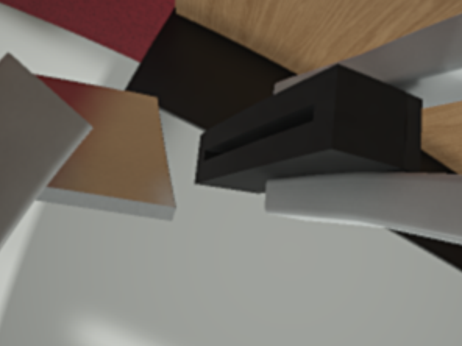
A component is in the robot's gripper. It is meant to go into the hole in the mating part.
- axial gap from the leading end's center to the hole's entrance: 21.9 mm
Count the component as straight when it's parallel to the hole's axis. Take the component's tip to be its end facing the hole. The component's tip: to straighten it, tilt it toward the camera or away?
Away, by 4°.
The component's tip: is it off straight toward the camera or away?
Toward, by 4°.
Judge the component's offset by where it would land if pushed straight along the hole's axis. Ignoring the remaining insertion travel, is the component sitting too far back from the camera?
No.
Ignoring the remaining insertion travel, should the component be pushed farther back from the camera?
Yes.
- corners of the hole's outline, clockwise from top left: [204, 150], [314, 103], [313, 121], [203, 161]
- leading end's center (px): [162, 143]
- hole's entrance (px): [245, 138]
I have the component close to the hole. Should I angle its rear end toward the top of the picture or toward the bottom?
Bottom
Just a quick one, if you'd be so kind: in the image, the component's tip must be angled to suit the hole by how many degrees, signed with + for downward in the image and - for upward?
-2°
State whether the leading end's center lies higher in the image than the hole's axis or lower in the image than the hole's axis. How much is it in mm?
lower, 4.8 mm
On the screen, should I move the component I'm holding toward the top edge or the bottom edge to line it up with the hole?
top
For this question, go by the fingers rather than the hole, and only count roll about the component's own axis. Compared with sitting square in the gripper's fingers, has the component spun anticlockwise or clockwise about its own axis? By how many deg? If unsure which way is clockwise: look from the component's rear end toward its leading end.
clockwise, 26°
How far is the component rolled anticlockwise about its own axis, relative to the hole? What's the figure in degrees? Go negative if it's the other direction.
-35
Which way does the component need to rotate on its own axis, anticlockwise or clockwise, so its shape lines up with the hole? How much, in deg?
anticlockwise, 35°
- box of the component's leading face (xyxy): [154, 97, 176, 221]
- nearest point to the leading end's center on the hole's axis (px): [161, 121]
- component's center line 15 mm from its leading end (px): [96, 130]
